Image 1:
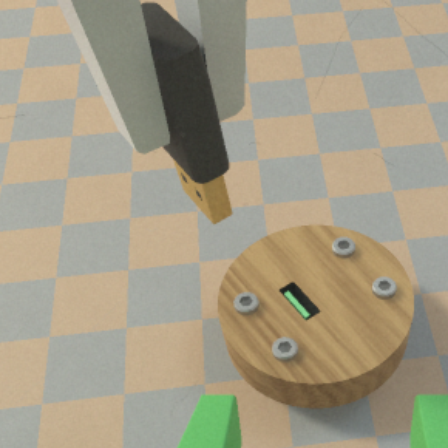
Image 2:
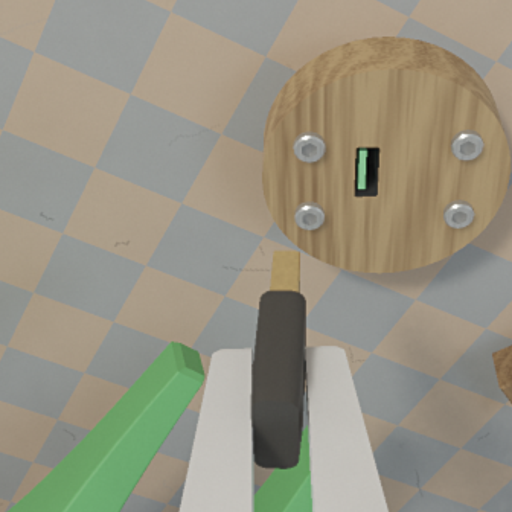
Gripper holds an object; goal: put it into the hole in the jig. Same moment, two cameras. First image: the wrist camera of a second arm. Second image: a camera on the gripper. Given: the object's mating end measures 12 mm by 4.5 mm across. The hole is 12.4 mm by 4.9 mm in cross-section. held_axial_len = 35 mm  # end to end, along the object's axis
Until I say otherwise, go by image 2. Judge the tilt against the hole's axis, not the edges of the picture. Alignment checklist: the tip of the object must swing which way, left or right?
left

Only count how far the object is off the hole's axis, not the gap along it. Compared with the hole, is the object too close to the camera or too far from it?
Too close

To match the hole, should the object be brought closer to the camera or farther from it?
Farther

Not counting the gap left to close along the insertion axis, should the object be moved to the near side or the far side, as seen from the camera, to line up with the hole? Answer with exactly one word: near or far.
far

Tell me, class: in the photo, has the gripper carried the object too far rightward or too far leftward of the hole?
It has carried it too far leftward.

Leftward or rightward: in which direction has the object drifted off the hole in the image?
Leftward
